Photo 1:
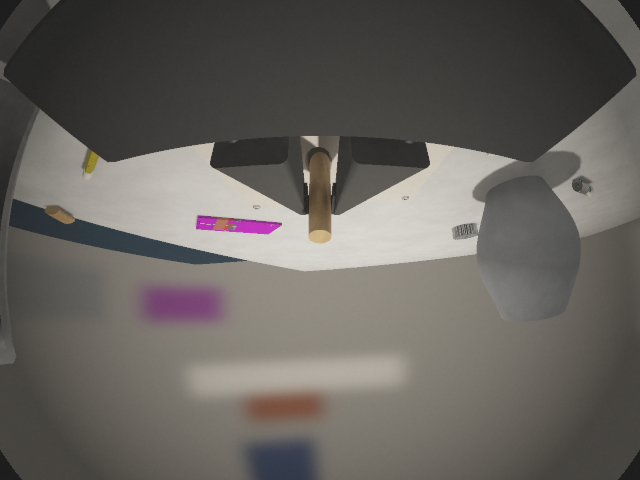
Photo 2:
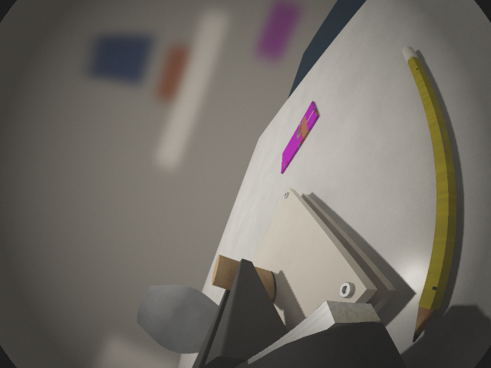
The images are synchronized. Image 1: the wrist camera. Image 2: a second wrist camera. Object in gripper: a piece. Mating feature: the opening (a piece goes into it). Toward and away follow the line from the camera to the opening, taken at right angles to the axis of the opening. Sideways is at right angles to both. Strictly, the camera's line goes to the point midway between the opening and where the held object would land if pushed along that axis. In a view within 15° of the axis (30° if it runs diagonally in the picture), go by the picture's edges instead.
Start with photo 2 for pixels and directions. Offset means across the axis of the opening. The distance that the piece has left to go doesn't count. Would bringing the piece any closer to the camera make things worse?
No

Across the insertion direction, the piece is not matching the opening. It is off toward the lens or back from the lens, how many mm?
Back from the lens, 1.9 mm.

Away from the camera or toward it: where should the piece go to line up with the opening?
Toward it

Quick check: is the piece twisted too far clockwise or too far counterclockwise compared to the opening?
clockwise

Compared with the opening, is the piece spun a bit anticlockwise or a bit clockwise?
clockwise

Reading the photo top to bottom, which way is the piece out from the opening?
Toward the top

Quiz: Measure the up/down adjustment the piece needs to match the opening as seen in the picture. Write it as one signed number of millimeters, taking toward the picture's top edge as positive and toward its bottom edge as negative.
-1.1 mm

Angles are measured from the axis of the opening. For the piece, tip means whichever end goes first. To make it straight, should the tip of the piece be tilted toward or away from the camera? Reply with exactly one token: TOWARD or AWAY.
TOWARD
